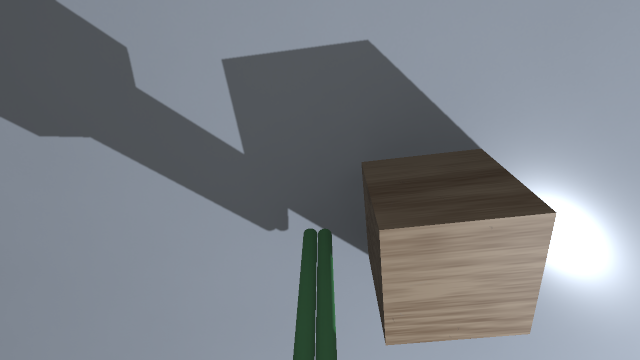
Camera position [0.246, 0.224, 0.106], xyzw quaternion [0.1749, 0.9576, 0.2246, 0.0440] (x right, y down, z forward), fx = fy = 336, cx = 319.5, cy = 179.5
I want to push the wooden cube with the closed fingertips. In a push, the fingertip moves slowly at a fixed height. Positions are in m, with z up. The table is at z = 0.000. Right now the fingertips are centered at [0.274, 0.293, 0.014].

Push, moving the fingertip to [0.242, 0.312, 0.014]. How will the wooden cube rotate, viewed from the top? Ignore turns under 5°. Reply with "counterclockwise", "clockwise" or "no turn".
counterclockwise

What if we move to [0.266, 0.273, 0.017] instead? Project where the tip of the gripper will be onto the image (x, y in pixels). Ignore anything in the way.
[318, 203]

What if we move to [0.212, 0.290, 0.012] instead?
[496, 187]

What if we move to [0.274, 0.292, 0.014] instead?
[316, 251]
